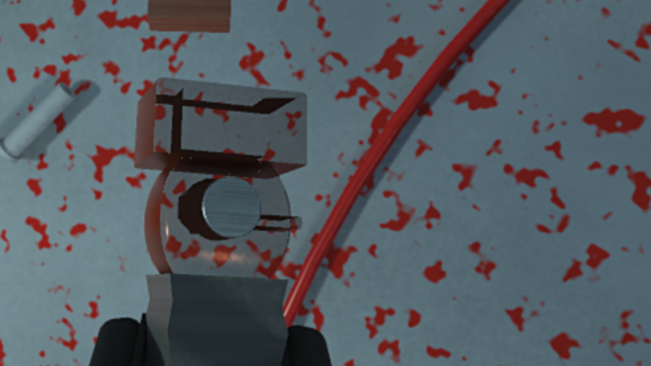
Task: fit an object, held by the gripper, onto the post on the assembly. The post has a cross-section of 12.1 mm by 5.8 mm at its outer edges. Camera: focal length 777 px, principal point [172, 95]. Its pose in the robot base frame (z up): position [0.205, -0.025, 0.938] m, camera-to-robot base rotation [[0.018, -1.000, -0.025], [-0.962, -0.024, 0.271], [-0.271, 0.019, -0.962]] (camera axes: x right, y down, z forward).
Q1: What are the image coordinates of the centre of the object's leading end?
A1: [219, 97]

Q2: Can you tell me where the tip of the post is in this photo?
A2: [189, 25]

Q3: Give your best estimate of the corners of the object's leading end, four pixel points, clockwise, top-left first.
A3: [158, 76], [309, 92], [269, 115], [136, 101]

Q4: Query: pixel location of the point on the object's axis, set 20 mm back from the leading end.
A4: [215, 234]

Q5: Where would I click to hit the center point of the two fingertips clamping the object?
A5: [211, 334]

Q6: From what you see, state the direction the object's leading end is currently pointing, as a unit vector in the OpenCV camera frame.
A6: [0.04, -0.97, 0.25]

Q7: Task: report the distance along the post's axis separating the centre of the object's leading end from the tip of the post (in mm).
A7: 10.4

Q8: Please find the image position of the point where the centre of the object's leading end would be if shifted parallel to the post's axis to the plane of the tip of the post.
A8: [221, 30]

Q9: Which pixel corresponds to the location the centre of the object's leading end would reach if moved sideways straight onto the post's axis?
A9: [186, 92]

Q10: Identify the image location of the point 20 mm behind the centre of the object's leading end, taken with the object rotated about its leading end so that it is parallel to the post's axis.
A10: [214, 234]

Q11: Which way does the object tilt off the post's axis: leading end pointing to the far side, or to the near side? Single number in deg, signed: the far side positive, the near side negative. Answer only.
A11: 0

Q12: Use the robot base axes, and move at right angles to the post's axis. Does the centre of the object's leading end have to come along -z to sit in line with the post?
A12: No

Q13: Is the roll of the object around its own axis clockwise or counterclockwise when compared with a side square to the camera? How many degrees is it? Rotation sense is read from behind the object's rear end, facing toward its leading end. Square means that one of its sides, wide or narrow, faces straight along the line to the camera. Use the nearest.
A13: 17° clockwise

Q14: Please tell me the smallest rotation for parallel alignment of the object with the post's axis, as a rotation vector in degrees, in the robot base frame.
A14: [0, 0, 0]

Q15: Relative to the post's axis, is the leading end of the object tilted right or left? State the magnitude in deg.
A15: 0°

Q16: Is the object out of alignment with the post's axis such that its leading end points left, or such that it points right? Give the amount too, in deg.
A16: 0°

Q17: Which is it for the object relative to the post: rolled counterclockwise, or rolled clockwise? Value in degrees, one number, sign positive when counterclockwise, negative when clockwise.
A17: -17

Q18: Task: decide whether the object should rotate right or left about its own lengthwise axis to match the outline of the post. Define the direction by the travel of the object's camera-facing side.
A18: Left

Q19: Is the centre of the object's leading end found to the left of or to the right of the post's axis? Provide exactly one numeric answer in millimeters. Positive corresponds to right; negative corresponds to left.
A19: 4.8

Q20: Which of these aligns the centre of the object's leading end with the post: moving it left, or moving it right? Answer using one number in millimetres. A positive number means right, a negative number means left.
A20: -4.8

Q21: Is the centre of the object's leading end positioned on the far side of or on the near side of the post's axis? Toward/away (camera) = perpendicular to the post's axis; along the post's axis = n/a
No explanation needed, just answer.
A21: Far side

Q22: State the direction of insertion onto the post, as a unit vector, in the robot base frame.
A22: [0.96, 0.05, -0.27]

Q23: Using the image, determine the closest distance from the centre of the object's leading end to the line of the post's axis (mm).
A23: 5.1
